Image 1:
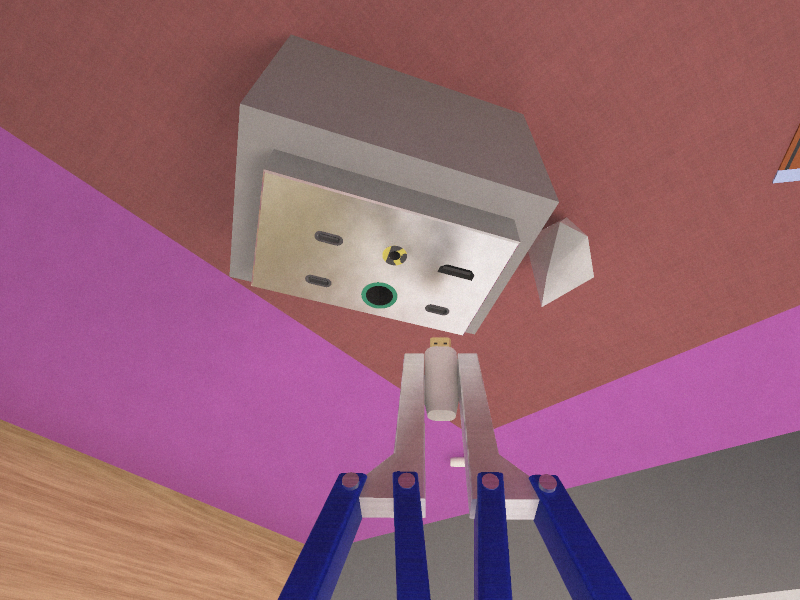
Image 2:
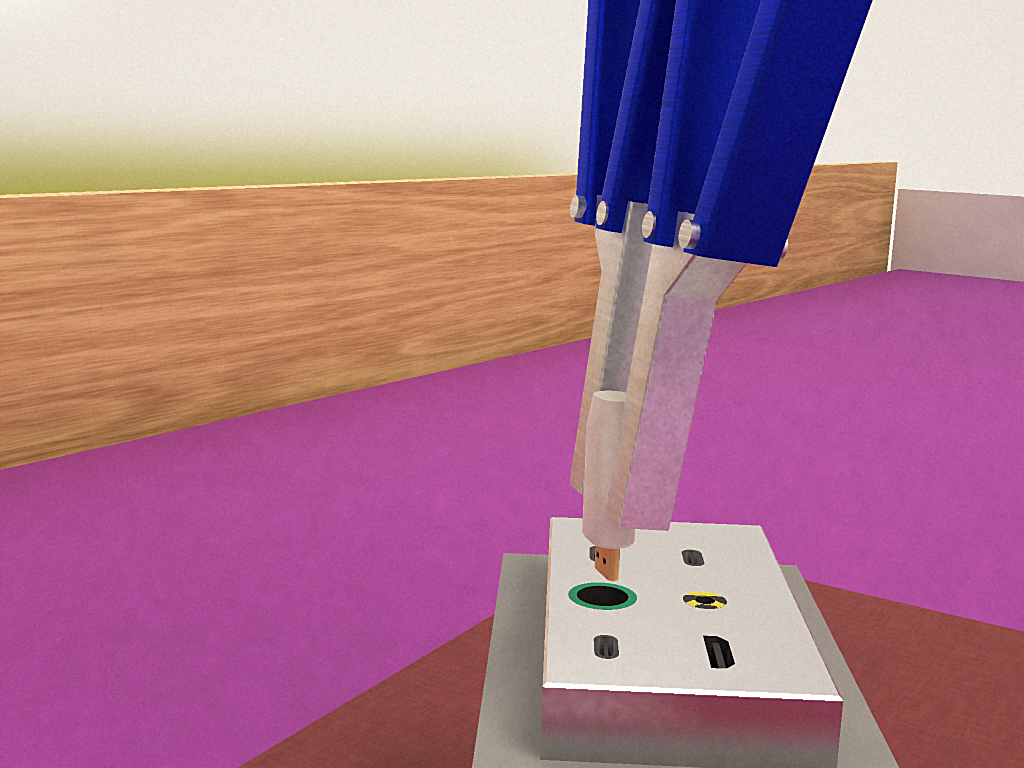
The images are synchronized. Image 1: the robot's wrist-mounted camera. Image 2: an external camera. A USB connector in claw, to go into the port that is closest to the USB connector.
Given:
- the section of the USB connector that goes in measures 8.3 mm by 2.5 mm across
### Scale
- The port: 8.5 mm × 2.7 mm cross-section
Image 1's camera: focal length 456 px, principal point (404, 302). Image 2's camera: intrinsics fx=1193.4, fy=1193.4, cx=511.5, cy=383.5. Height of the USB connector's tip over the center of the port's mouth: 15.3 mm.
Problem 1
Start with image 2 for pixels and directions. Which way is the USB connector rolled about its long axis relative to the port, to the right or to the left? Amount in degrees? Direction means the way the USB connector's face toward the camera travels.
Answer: 19 deg right
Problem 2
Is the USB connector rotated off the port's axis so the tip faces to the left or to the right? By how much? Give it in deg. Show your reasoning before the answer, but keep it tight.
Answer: Tip at (606, 574)
30 mm back along its center line: (613, 419)
If it were straight, that would be at (613, 420)
The difference has a component of 0.2 px to the left
At about 5.46 px/mm, that's 0.2 / 5.46 = 0.0 mm
Its back end leans asin(0.0 / 30) = 0° that way
Answer: 0 deg
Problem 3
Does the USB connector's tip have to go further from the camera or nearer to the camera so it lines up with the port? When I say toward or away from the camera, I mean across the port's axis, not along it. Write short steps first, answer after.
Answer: Image 2: tip at (606, 574), port at (606, 646)
Image 1: tip at (440, 339), port at (437, 309)
Let g be the gap along the axis, d the offset away from image 2's camera, and s the offset to the right in image 2
s ≈ -0.6 mm
In image 2 it looks 13.4 mm out along the axis: 0.91 g + 0.42 d = 13.4
In image 1 it looks 0.8 mm across the axis (right is positive): -0.91 d + 0.42 s = 0.8
Solving: g = 15.3 mm, d = -1.2 mm
Answer: further
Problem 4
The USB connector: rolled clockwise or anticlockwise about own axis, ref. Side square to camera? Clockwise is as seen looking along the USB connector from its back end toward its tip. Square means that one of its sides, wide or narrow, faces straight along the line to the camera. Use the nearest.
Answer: anticlockwise
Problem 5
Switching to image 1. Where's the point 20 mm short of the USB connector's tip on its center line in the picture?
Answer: (441, 380)
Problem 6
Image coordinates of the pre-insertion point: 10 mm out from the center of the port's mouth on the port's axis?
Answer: (437, 327)
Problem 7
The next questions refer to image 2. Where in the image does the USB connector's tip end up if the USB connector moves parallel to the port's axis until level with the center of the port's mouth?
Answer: (602, 649)
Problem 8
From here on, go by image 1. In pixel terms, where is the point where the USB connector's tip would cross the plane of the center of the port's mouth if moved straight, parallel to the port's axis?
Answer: (439, 311)
